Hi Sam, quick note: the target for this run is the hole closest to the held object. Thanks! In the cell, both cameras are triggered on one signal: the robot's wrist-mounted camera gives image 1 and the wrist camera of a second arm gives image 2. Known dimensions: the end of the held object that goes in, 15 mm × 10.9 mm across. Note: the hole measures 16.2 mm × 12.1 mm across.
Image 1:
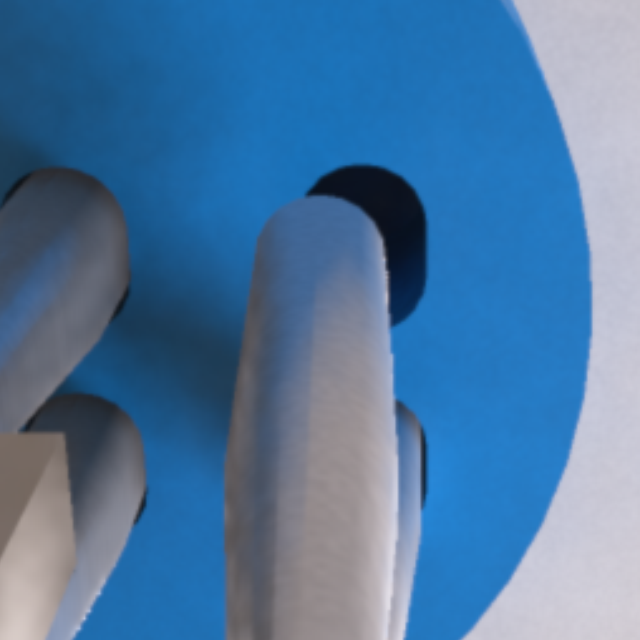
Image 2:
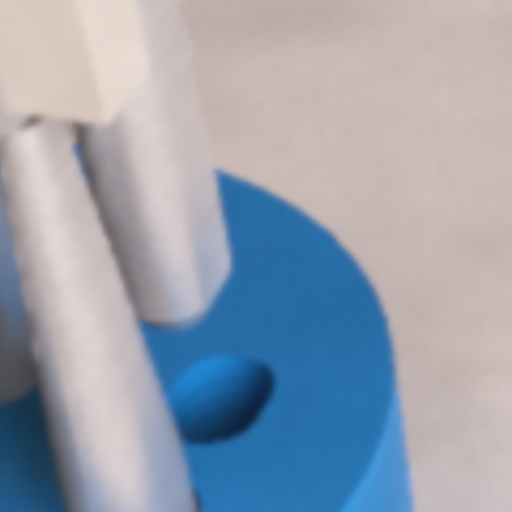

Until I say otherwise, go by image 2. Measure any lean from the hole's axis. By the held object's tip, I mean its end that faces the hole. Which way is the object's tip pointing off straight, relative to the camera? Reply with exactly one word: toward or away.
away
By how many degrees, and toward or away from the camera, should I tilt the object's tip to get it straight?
4 degrees, toward the camera.
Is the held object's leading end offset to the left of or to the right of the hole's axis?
left
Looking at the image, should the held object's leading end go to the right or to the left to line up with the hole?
right
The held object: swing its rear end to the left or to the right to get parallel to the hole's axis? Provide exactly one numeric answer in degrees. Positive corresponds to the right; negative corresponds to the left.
0
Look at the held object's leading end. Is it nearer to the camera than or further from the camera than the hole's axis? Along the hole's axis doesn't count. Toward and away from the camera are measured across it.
further
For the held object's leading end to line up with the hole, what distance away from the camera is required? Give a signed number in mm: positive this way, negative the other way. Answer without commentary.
-3
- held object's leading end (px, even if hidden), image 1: (320, 266)
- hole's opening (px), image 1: (362, 250)
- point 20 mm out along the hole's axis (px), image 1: (355, 317)
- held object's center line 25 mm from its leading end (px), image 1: (316, 380)
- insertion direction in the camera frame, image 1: [0.03, -0.43, 0.90]
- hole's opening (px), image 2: (217, 398)
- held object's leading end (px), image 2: (180, 304)
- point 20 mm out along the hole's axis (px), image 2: (187, 264)
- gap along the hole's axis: 12 mm
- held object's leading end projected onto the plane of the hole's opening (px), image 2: (198, 383)
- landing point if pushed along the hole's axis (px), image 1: (327, 230)
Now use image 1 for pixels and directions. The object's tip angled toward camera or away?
toward
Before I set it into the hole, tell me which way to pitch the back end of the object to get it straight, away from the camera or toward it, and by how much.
Toward the camera by 3°
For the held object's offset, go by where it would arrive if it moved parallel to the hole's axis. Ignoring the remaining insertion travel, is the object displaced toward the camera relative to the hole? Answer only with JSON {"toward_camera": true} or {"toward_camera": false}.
{"toward_camera": true}
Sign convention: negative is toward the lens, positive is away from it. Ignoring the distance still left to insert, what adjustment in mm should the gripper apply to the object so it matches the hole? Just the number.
1
